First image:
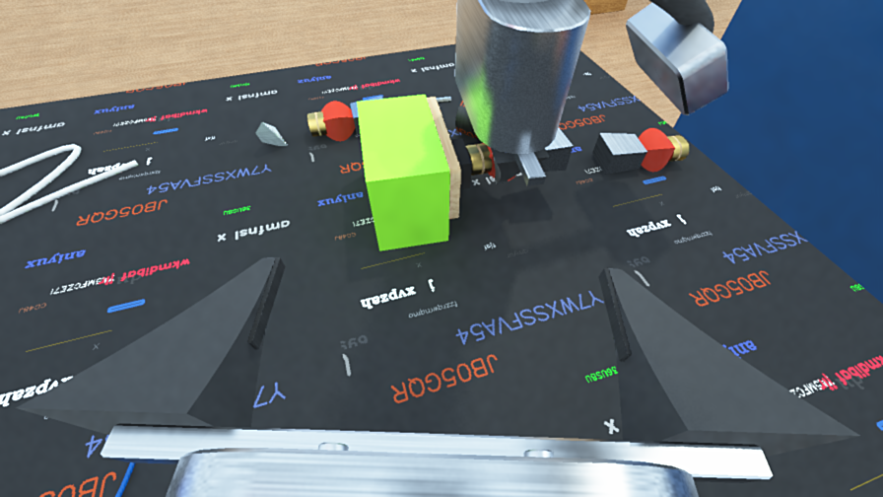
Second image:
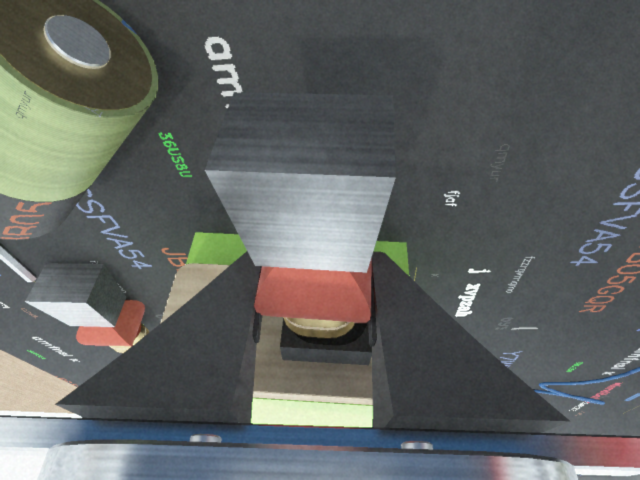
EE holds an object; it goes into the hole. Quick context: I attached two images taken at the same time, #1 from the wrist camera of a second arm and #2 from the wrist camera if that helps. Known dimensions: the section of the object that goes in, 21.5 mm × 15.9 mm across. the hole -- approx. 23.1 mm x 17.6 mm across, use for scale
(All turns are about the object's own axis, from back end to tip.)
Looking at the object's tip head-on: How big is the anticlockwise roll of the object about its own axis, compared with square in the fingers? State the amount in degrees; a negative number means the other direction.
3.9
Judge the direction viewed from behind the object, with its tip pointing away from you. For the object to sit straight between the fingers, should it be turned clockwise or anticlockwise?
anticlockwise
